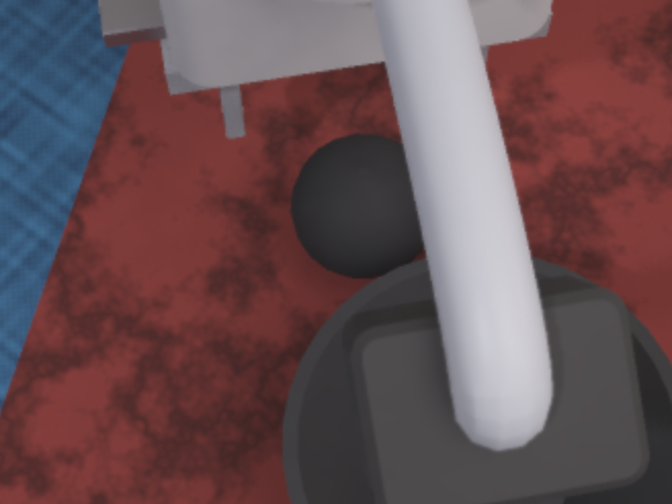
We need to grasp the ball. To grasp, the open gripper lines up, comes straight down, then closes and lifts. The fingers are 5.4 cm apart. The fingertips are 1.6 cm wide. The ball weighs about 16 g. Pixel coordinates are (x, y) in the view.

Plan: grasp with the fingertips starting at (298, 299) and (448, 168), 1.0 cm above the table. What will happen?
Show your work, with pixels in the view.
Way in: clear.
The fingers overlap it by 2.7 cm from their tips.
Width at the pads: 3.6 cm
Once gripped, the pads press on it head-on.
Weight: about 16 g
Center of mass: (363, 206), 0.5 cm horizontally from the middle of where it's gripped
The pads can hold that.
Answer: It's held firmly, and lifts cleanly.
